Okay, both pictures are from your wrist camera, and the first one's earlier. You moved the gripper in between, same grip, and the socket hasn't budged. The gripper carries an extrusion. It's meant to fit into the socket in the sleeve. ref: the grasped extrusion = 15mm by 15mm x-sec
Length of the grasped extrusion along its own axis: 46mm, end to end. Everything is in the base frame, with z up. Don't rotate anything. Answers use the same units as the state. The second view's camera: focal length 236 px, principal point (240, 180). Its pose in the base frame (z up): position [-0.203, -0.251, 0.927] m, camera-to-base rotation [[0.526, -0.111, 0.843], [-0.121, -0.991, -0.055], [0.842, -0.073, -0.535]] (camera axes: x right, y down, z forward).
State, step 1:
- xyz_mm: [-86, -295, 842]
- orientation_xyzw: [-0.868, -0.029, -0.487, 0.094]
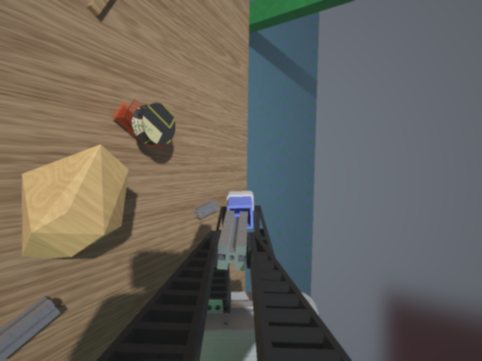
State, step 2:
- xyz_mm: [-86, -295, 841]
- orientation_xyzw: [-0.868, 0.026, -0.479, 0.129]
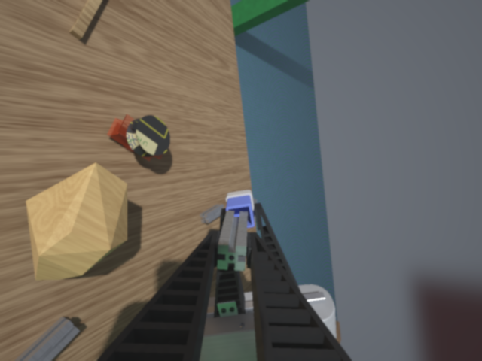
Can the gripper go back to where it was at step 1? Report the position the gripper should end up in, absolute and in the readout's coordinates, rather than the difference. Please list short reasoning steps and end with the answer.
Now at [-86, -295, 841]
Move by [0, 0, 1]
x: -86 + 0 = -86
y: -295 + 0 = -295
z: 841 + 1 = 842
So: [-86, -295, 842]

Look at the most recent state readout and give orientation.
[-0.868, 0.026, -0.479, 0.129]
